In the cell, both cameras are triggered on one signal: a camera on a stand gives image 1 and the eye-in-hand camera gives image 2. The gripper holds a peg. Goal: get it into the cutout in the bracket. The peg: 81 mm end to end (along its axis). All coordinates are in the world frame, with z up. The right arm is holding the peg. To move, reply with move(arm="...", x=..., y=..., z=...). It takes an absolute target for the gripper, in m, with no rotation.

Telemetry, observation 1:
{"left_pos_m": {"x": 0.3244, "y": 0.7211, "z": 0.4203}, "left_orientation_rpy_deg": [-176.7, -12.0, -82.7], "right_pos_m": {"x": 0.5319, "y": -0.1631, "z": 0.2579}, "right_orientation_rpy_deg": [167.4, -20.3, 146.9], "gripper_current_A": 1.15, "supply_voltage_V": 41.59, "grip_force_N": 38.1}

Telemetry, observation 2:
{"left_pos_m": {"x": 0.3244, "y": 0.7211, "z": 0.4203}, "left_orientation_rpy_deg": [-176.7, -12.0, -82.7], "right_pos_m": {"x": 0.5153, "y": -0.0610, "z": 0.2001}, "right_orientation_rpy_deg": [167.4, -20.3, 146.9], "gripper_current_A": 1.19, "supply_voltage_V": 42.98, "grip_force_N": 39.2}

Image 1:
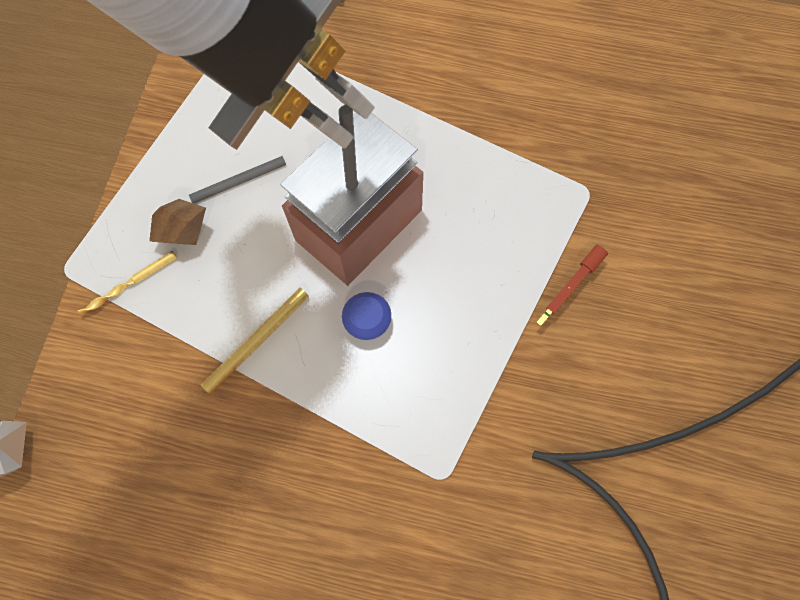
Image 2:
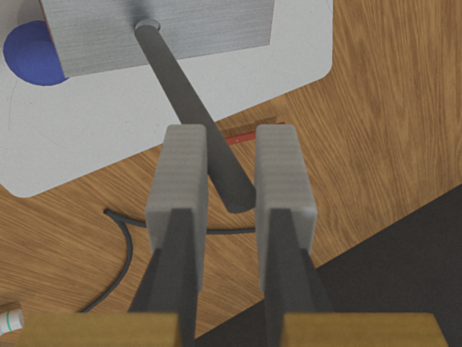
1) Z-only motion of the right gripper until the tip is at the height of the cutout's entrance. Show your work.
Now at {"x": 0.5153, "y": -0.0610, "z": 0.2001}
Move by {"x": 0.0000, "y": 0.0000, "z": -0.0025}
x: 0.5153 + 0.0000 = 0.5153
y: -0.0610 + 0.0000 = -0.0610
z: 0.2001 - 0.0025 = 0.1976
Final answer: move(arm="right", x=0.5153, y=-0.0610, z=0.1976)
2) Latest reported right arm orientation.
[167.4, -20.3, 146.9]
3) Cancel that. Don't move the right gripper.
move(arm="right", x=0.5153, y=-0.0610, z=0.2001)
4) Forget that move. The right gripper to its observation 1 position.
move(arm="right", x=0.5319, y=-0.1631, z=0.2579)
